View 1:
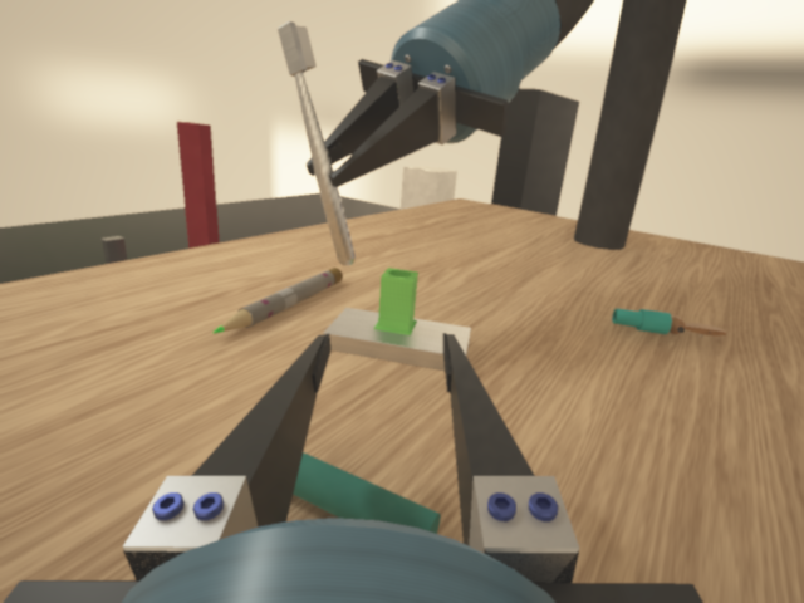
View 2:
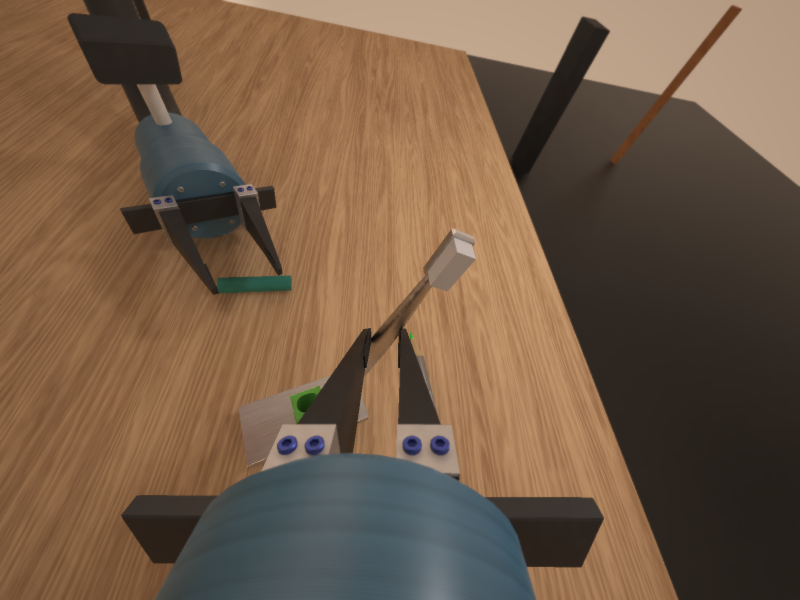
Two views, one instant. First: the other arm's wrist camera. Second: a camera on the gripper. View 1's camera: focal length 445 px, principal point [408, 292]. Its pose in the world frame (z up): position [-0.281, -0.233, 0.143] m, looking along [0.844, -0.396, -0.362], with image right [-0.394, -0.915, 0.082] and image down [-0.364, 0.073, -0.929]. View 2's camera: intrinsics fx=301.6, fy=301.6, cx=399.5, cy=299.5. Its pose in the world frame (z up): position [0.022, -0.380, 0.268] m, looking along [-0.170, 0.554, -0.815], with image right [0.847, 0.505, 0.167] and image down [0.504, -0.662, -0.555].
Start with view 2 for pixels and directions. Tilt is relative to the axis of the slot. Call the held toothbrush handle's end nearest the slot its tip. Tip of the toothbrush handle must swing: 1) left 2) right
2

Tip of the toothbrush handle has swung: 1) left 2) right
1

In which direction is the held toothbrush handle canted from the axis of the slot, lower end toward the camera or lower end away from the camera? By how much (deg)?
toward, 3.5°

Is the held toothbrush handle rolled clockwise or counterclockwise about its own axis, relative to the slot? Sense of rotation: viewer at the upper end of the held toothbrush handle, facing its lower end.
clockwise

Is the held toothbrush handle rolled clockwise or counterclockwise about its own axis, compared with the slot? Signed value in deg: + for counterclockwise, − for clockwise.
-23.7

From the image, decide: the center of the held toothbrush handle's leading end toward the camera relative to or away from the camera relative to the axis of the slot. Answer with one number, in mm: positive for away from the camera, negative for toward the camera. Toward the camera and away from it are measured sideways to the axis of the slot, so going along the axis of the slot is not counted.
12.6

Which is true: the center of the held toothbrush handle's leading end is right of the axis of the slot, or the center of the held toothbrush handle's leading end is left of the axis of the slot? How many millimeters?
right, 31.5 mm

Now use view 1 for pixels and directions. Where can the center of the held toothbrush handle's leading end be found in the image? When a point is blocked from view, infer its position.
[348, 264]

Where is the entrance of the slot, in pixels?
[400, 273]

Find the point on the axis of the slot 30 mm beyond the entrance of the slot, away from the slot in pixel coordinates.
[403, 227]

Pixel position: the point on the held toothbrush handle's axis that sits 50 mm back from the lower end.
[328, 187]

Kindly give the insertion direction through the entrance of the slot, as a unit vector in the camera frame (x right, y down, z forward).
[-0.08, 0.93, 0.36]

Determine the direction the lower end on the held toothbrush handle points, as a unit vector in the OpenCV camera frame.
[0.21, 0.94, 0.29]

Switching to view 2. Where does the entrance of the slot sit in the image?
[308, 402]

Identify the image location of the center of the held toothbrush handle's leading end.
[352, 378]

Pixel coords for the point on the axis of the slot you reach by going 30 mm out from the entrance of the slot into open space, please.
[304, 388]

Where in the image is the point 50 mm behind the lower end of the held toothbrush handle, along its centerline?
[379, 343]

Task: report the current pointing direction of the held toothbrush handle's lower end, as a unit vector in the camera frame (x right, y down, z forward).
[-0.43, 0.59, 0.68]

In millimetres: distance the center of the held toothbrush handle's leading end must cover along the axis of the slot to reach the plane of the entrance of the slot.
2.6 mm

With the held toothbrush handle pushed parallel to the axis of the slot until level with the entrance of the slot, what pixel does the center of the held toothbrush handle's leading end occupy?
[352, 379]

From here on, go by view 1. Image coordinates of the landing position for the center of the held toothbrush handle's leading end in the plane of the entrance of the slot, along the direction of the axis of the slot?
[348, 268]

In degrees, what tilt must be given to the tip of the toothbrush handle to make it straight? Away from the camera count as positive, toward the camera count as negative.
+5.3°

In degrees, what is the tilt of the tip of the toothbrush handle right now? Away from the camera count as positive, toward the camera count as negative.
-5.3°
